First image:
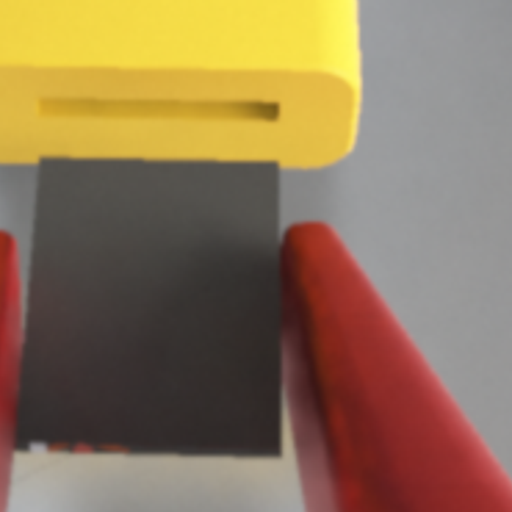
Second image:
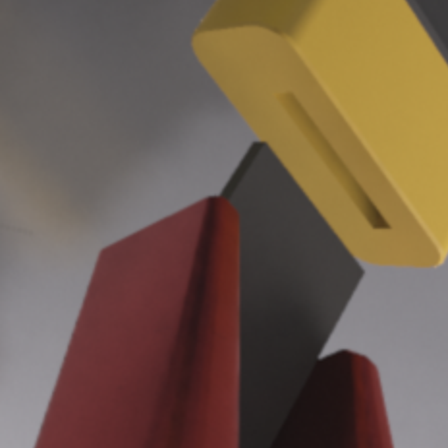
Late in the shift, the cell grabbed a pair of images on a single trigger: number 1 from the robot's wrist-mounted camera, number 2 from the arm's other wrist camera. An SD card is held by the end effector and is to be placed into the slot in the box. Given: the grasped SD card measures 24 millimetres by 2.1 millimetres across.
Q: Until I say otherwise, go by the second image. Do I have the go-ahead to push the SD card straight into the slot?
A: Yes. It's lined up and straight, so slide it straight in.
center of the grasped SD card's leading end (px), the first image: [159, 163]
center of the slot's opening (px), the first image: [157, 109]
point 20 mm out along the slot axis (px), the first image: [151, 271]
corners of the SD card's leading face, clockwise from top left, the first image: [39, 155], [279, 159], [278, 172], [40, 167]
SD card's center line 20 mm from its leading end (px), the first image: [152, 335]
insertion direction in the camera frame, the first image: [0.04, -0.80, 0.60]
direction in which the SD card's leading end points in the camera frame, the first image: [0.04, -0.80, 0.60]
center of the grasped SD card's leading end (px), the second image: [311, 207]
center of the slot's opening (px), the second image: [334, 163]
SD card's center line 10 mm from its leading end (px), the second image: [273, 271]
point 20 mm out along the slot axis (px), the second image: [260, 289]
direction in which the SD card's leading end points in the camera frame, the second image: [0.49, -0.70, 0.52]
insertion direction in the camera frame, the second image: [0.48, -0.70, 0.52]
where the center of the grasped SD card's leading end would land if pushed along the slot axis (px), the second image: [335, 165]
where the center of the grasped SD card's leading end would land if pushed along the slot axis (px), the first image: [161, 109]
